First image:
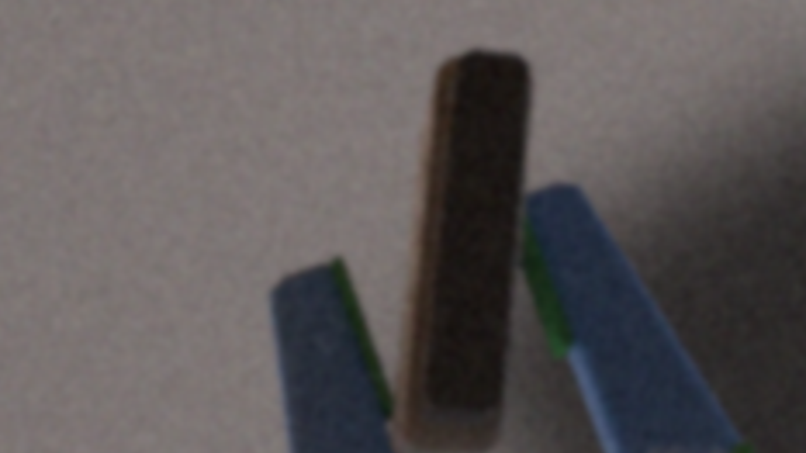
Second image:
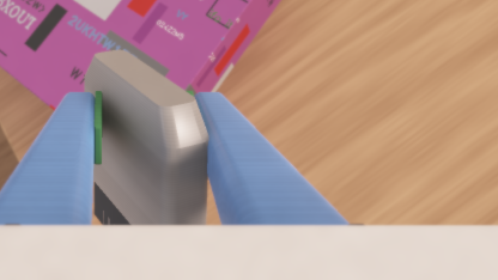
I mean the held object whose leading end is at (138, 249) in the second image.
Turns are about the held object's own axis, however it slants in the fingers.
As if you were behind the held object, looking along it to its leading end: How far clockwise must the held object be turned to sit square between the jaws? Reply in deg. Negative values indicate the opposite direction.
25

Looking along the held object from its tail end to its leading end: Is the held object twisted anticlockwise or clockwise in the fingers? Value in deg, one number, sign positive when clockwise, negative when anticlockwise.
-25
